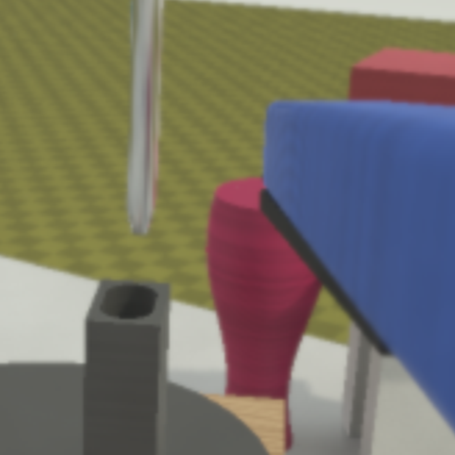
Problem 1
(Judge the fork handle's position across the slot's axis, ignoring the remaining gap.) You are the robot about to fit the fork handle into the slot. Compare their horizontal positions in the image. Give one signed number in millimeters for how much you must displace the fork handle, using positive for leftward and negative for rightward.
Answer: +2 mm
